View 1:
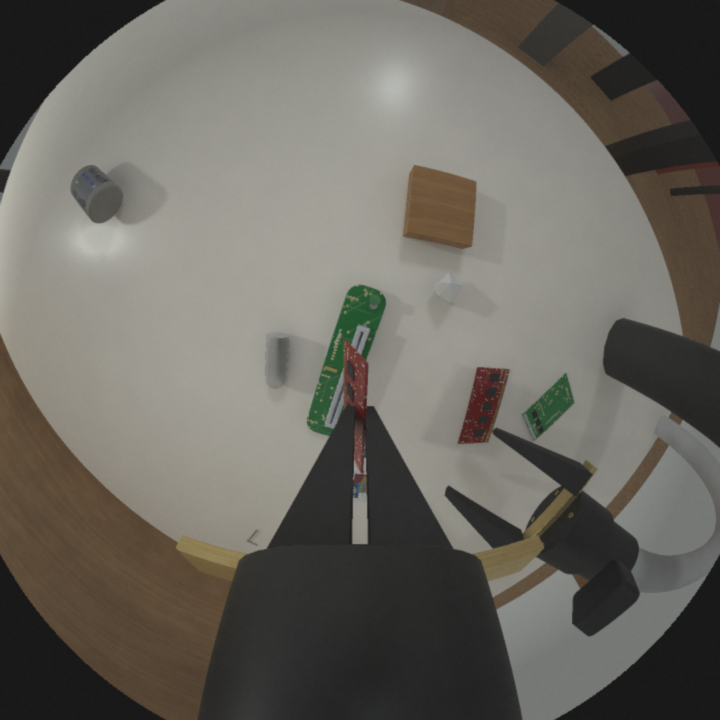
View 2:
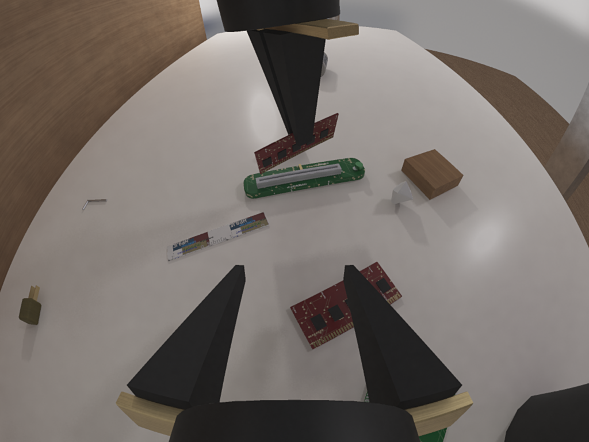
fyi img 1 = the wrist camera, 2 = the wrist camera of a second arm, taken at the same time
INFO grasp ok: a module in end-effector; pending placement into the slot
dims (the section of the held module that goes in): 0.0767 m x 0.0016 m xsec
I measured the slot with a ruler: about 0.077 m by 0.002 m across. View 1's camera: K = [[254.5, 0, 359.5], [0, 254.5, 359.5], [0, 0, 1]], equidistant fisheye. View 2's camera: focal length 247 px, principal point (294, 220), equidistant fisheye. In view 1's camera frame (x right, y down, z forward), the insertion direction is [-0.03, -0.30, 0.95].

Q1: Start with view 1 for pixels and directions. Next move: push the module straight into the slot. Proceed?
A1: Not yet. Swing the module's tail end 20 degrees left and 6 degrees towards the camera, pivoting on its leading end. Turn it 19 degrees clockwise, as seen from its tail end. Then slide it straight in.
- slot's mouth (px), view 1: (345, 381)
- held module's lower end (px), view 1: (344, 395)
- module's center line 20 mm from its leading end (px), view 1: (355, 412)
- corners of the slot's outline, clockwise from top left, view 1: (360, 333), (363, 334), (332, 423), (329, 422)
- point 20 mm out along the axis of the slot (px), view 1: (344, 393)
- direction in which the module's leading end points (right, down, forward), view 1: [-0.35, -0.40, 0.84]
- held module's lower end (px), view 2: (297, 154)
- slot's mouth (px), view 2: (298, 172)
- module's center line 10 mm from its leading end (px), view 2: (298, 148)
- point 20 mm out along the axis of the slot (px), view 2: (298, 156)
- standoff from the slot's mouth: 23 mm
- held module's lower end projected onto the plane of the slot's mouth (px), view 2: (299, 172)
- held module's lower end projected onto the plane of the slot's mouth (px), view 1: (345, 381)
